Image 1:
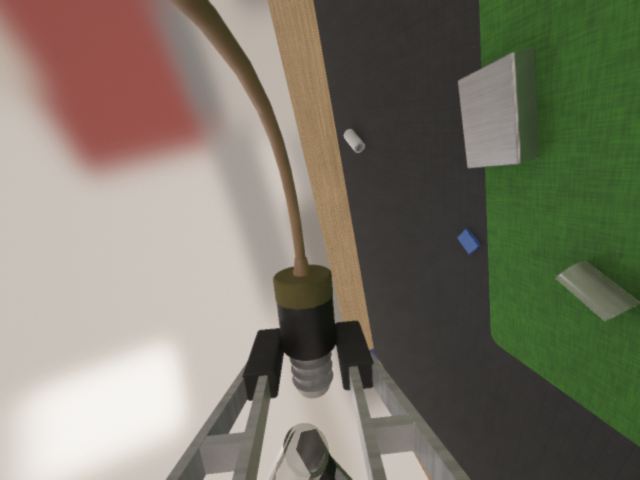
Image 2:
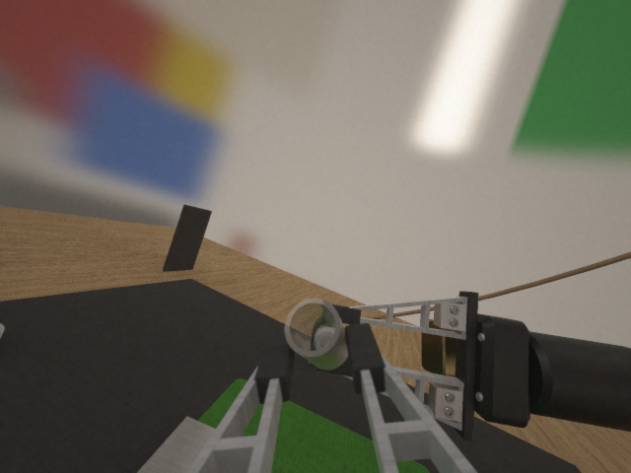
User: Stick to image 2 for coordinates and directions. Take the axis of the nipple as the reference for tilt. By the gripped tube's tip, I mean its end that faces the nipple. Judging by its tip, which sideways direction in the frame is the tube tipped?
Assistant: Right

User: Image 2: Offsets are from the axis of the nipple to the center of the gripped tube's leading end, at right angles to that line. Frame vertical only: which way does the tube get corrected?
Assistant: Toward the bottom

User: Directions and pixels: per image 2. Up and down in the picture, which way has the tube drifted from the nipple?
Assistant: Up

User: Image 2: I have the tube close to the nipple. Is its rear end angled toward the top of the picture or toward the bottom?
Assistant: Top

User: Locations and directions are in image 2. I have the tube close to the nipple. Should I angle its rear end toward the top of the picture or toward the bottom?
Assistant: Bottom
